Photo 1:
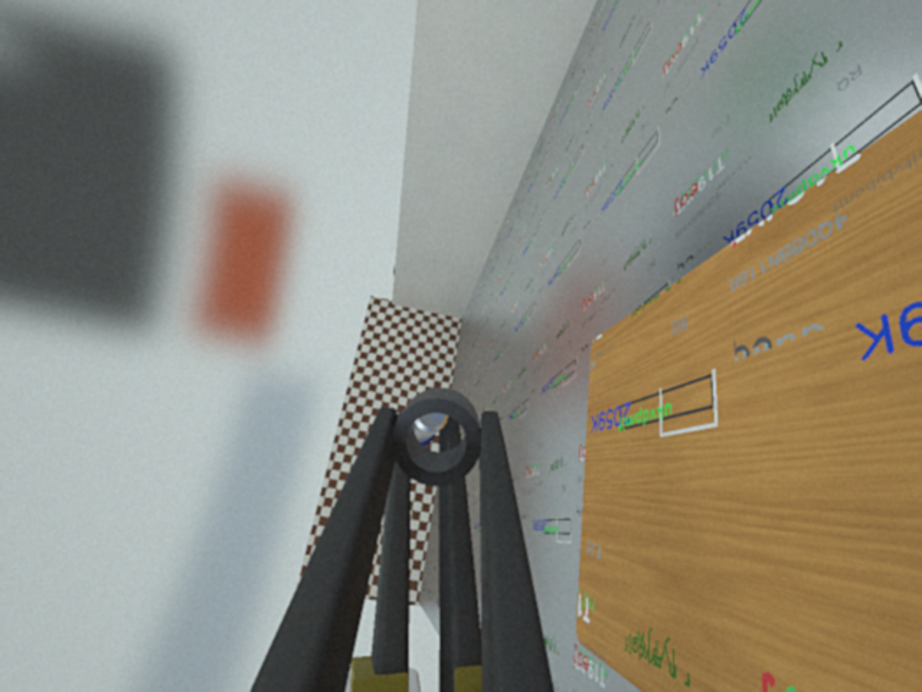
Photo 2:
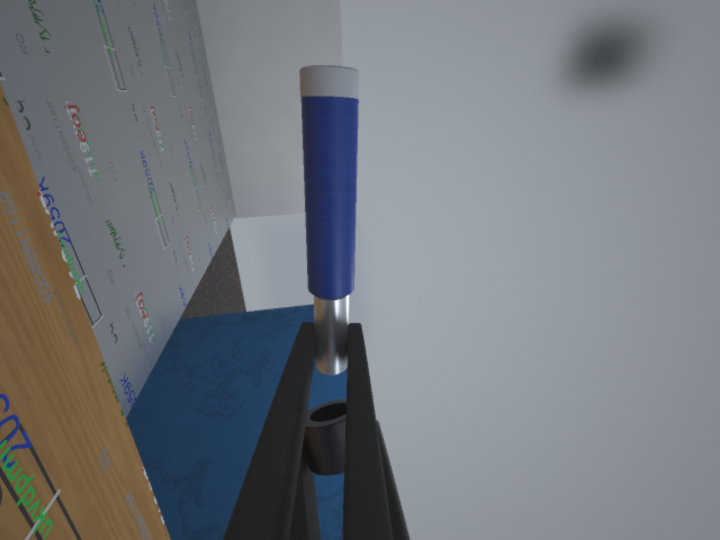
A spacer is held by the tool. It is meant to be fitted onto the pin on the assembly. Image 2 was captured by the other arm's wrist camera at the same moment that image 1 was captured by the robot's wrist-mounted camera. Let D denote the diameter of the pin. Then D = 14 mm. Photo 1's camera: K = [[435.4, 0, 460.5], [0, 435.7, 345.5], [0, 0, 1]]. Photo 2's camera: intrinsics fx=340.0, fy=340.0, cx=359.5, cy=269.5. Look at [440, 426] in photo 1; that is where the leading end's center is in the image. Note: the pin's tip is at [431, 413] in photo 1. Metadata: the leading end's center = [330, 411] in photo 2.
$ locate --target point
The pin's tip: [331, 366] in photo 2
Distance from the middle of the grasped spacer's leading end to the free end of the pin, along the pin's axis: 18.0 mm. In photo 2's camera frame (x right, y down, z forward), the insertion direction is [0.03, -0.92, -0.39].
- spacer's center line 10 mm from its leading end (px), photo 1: [438, 434]
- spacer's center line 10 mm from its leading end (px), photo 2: [335, 434]
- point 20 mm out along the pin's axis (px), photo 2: [331, 402]
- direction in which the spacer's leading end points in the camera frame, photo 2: [-0.21, -0.98, 0.03]
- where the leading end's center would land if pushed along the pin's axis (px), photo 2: [330, 378]
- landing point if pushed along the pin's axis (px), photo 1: [431, 433]
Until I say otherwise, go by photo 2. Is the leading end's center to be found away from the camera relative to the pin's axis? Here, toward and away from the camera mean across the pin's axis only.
no
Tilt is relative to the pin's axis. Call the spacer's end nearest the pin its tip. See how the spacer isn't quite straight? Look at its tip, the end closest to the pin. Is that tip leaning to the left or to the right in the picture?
Left
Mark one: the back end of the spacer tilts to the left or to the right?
right
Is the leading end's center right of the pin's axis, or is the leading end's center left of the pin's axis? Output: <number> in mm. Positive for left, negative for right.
0.6
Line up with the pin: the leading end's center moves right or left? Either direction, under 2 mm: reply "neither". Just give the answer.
neither
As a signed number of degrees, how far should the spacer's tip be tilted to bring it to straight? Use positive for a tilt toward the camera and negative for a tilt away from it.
+25°
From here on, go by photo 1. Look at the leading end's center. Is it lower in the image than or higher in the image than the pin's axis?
lower
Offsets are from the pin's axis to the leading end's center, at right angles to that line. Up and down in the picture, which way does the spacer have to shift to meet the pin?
Up
